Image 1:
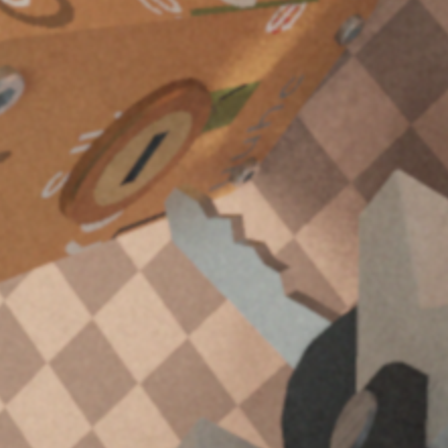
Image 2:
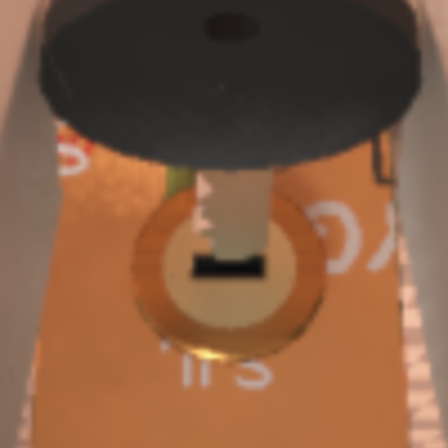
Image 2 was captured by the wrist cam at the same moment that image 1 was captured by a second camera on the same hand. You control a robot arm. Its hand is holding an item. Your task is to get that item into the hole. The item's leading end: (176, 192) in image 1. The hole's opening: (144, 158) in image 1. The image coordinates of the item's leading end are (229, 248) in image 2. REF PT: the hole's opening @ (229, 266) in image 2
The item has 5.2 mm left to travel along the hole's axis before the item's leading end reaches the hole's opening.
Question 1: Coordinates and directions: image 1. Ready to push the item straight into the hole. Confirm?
Yes. It's lined up and straight, so push it straight in.
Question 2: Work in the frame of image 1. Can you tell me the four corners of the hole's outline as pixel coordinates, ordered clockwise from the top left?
(154, 134), (169, 130), (134, 181), (118, 186)
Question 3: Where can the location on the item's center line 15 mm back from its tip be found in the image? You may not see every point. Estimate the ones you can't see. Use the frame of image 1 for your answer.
(276, 296)
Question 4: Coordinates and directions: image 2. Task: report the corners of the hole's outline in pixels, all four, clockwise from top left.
(191, 253), (266, 253), (267, 279), (191, 279)
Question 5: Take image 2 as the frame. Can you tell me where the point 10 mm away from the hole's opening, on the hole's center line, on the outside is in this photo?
(229, 227)
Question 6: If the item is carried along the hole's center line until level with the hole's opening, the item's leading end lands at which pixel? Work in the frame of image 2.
(229, 267)
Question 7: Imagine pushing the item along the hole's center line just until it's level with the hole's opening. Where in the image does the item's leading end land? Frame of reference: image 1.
(143, 158)
